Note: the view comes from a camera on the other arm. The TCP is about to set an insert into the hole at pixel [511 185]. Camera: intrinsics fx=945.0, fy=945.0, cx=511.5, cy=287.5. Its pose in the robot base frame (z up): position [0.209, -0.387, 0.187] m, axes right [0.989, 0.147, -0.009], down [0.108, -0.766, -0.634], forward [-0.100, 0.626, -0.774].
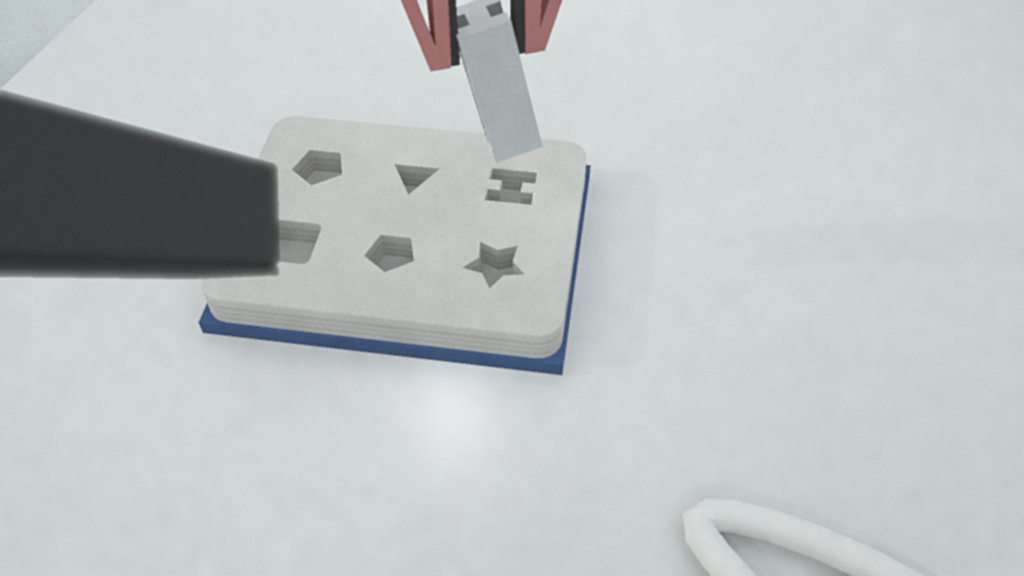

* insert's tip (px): (513,140)
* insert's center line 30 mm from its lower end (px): (482,30)
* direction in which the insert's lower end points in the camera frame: [0.21, 0.63, 0.75]
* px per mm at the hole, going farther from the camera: 2.7
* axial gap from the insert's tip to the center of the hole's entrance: 28 mm
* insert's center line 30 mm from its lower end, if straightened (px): (511,29)
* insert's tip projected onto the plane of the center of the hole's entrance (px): (514,223)
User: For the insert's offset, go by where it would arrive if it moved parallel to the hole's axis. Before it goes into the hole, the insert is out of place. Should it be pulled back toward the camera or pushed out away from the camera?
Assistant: Pushed out
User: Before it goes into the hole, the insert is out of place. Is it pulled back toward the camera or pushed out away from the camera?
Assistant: Pulled back
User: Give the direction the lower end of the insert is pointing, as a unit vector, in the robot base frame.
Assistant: [0.20, 0.02, -0.98]
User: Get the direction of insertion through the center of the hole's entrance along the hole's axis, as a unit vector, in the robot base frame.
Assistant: [0.00, 0.00, -1.00]
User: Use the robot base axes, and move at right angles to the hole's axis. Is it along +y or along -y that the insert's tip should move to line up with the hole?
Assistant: +y
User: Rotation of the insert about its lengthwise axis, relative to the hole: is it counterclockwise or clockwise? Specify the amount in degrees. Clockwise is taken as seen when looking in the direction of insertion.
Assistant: counterclockwise, 24°
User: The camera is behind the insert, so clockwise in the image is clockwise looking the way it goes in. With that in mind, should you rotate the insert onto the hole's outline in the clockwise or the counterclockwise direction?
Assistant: Rotate it in the clockwise direction.
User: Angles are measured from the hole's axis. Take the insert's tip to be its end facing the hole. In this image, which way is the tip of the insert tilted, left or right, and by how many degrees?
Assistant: Right, 12 degrees
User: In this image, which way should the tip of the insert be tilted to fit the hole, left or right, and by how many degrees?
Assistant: Left, 12 degrees
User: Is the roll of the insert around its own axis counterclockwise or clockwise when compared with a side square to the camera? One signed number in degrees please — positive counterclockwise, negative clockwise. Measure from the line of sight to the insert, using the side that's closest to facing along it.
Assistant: +5
